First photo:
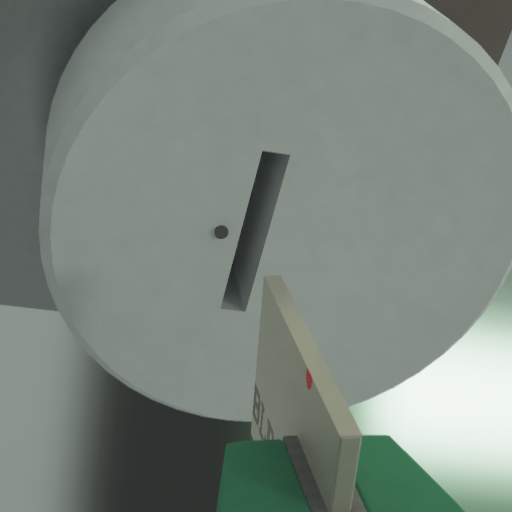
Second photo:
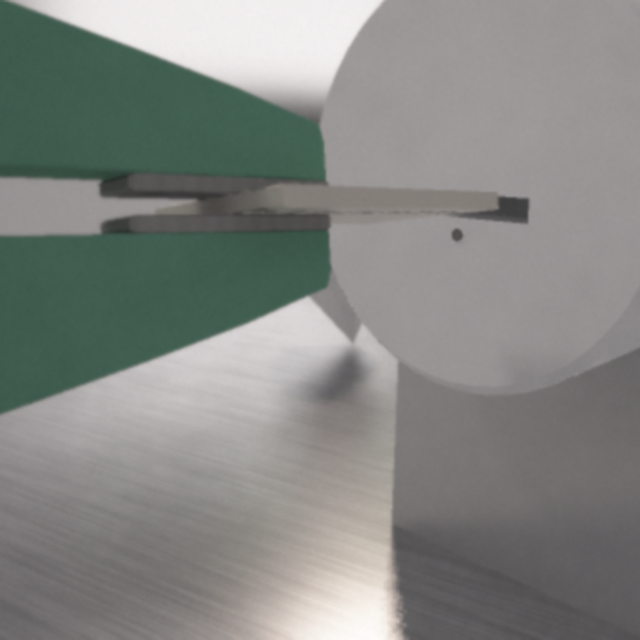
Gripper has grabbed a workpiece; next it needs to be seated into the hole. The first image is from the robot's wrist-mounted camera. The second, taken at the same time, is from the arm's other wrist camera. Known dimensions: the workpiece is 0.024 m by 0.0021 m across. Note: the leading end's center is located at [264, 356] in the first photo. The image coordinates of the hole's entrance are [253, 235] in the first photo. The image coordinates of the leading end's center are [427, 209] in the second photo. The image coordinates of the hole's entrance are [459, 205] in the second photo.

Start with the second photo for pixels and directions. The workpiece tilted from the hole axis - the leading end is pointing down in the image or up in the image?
Down
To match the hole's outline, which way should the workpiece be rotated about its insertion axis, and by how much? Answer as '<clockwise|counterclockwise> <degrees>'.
clockwise 9
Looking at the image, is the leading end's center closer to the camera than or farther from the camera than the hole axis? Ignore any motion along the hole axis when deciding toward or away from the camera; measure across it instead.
Closer
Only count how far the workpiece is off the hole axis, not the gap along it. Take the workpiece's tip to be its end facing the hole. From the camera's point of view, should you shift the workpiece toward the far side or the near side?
The far side
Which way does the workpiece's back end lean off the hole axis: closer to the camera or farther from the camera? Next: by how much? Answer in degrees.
4° farther
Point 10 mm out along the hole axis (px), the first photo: [266, 271]
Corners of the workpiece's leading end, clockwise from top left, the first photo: [263, 274], [280, 274], [265, 431], [250, 431]
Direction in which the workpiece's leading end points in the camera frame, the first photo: [-0.07, -0.45, 0.89]
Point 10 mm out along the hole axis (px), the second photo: [419, 206]
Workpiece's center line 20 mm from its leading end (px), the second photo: [306, 208]
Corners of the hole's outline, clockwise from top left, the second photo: [399, 188], [529, 198], [528, 224], [398, 211]
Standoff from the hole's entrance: 18 mm
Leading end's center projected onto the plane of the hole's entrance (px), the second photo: [501, 207]
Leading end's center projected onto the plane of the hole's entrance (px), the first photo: [242, 283]
